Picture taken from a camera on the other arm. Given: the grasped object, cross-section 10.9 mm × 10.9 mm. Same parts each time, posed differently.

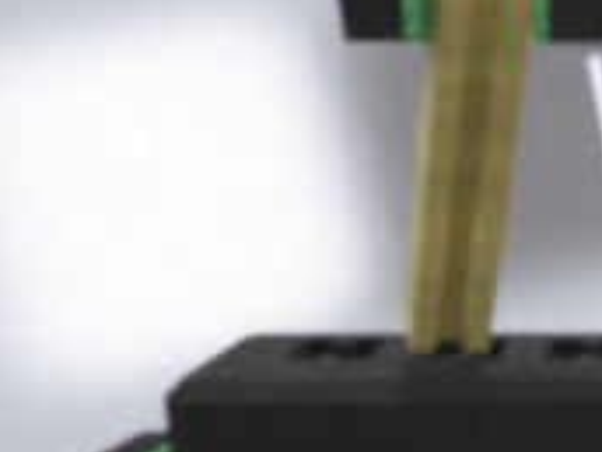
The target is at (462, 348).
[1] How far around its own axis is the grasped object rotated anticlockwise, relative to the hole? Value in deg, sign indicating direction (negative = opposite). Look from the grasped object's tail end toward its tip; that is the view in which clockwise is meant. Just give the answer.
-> 19
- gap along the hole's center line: 4.2 mm

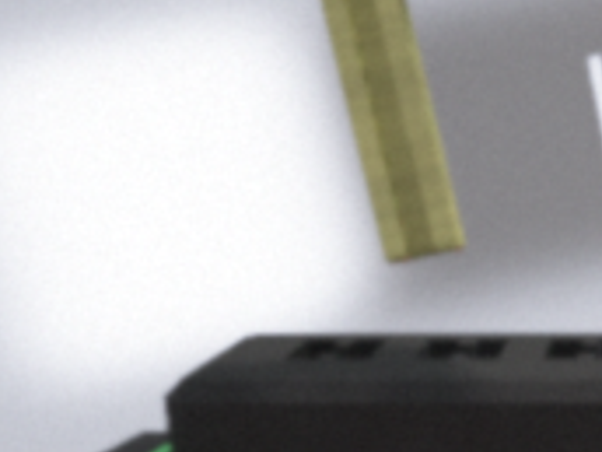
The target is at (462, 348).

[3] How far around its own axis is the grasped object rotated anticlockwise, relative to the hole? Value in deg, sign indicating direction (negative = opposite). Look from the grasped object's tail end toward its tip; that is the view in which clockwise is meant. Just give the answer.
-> 5
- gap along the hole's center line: 14.0 mm

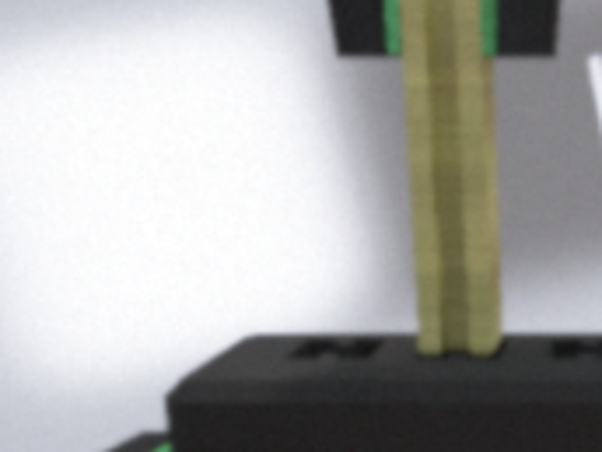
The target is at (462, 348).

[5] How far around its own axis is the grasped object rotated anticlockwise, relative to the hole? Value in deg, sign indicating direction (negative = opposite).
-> 0
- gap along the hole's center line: 0.2 mm

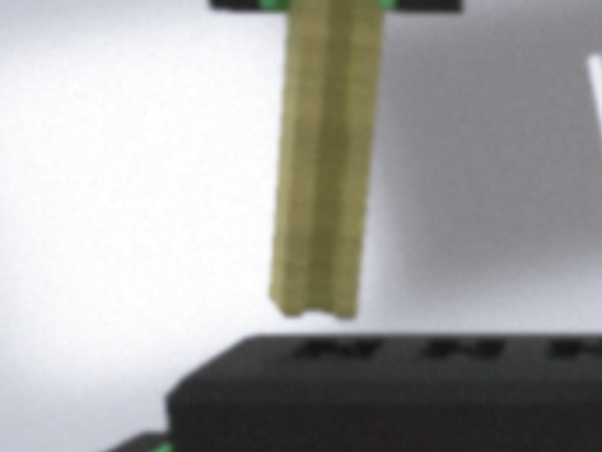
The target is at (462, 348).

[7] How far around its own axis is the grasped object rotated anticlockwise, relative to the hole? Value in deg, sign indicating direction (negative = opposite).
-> 29
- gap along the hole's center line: 6.8 mm

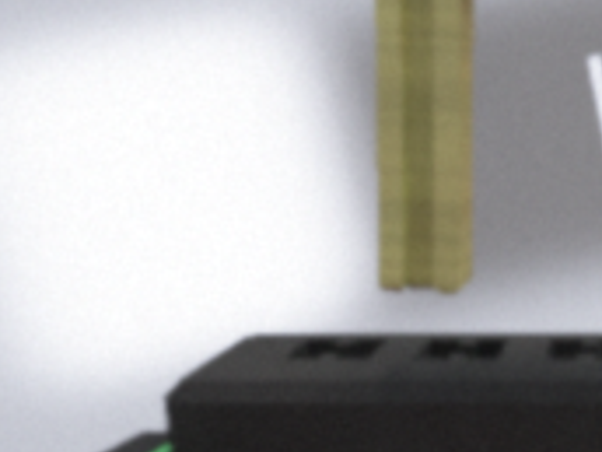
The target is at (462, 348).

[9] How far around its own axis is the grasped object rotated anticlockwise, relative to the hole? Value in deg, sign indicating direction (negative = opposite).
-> 0
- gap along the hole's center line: 12.0 mm
